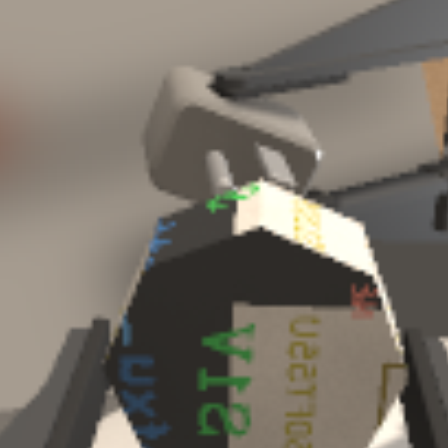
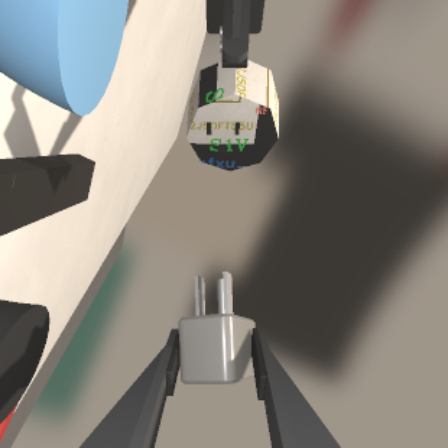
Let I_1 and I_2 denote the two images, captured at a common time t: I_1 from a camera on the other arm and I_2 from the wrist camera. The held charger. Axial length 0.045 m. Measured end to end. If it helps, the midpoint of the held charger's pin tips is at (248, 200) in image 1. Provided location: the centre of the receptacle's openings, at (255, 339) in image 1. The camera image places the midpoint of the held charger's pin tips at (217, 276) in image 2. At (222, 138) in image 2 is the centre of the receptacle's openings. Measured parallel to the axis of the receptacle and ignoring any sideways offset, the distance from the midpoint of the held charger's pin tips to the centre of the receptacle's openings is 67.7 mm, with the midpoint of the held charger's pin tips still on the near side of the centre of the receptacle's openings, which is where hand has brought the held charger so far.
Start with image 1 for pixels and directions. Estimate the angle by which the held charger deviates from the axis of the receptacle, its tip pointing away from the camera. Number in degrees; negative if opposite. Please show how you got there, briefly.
Tip at (248, 200)
30 mm back along its center line: (230, 150)
If it were straight, that would be at (251, 160)
The difference has a component of 9.4 px closer to the camera
At about 4.07 px/mm, that's 9.4 / 4.07 = 2.3 mm
Its tail end leans asin(2.3 / 30) = 4° that way, so its tip points farther from the camera
Final answer: 4

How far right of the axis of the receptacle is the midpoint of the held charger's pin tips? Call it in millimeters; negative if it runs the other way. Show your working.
Tip at (248, 200), receptacle at (255, 339)
Gap along the axis ≈ 67.7 mm
Pushed straight in, it lands at (238, 338)
Its miss has a component of 16.1 px left
Scale that way ≈ 6.27 px/mm
Offset = 16.1 / 6.27 = 2.6 mm
Final answer: -2.6

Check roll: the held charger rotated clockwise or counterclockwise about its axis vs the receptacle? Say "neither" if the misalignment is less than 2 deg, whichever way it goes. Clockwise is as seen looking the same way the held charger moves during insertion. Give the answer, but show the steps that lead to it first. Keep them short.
Across its tip, its midline runs from (214, 187) to (281, 212)
Matched to the receptacle, that would run from (211, 201) to (285, 198)
So it's rolled about 22° counterclockwise
Final answer: Counterclockwise
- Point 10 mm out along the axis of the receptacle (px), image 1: (256, 313)
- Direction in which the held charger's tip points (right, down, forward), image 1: [0.13, 0.56, -0.82]
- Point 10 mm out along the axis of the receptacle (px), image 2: (222, 156)
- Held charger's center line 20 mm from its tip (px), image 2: (219, 322)
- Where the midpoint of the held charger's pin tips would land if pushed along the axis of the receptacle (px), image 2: (223, 142)

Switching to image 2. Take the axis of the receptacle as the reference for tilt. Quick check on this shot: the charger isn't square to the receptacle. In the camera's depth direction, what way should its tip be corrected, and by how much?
Away from the camera, 10°
